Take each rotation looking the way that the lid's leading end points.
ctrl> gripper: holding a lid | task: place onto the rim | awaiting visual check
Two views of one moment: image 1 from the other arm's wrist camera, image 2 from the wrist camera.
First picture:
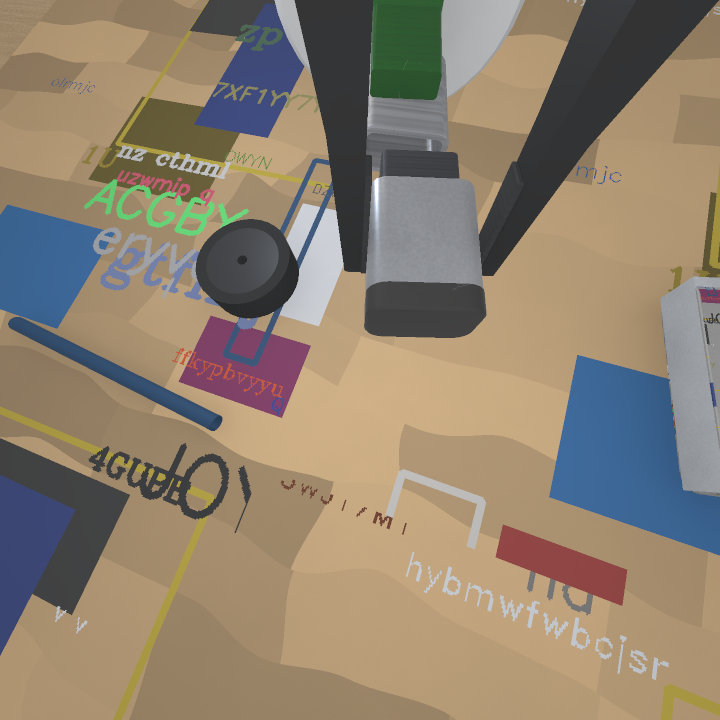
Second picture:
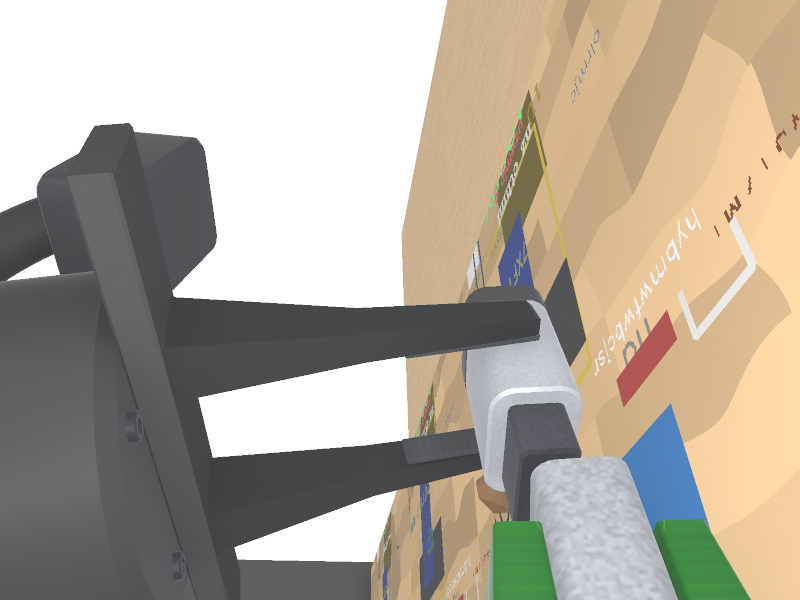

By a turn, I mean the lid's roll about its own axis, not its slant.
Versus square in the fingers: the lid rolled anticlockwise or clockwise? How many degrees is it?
Anticlockwise, 5 degrees
